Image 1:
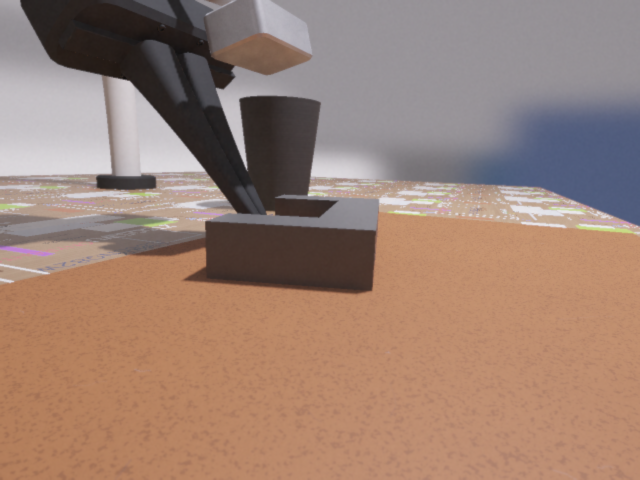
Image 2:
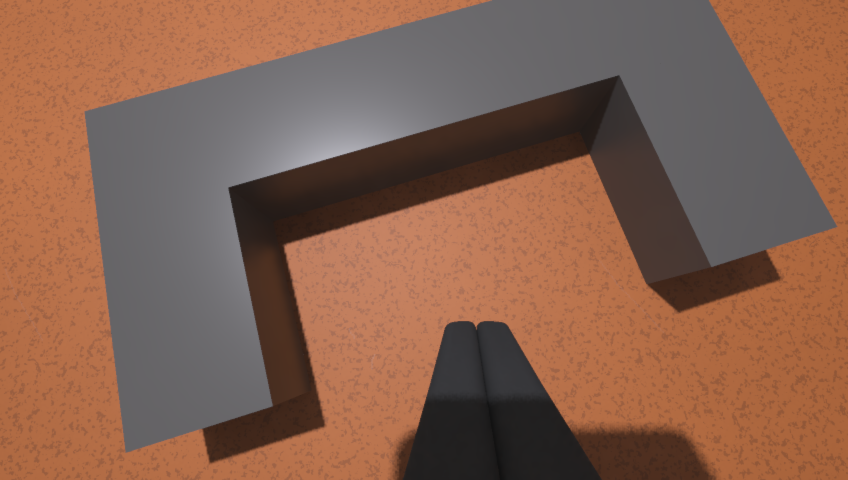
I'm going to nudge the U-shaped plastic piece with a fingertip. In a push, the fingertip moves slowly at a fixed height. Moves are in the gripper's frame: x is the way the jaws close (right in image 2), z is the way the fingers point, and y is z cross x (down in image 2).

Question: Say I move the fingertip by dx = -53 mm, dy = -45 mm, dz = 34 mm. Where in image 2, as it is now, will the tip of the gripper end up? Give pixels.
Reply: [268, 116]

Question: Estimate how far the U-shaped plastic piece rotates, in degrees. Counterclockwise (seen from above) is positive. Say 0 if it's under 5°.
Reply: -15
